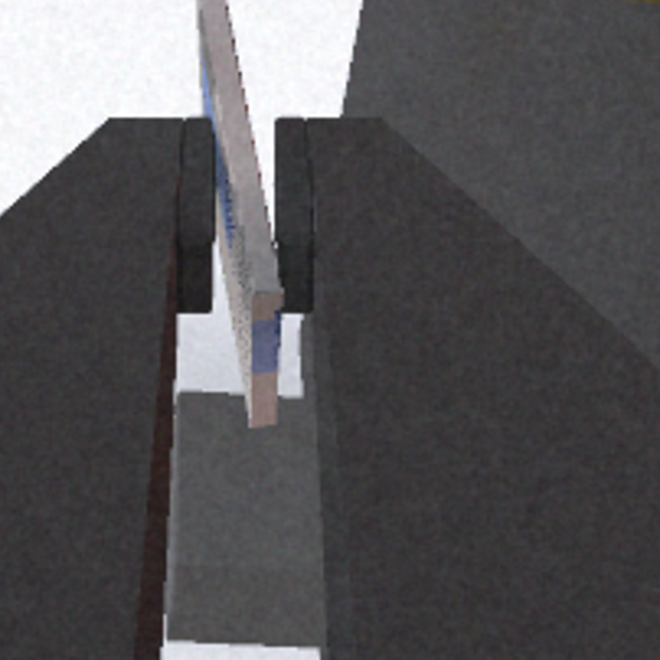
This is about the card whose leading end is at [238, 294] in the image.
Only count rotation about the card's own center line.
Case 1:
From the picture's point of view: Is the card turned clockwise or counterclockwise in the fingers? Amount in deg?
counterclockwise, 10°

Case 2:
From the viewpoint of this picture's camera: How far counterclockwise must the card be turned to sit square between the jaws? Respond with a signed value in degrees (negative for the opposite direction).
-10

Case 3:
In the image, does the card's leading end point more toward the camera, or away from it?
away
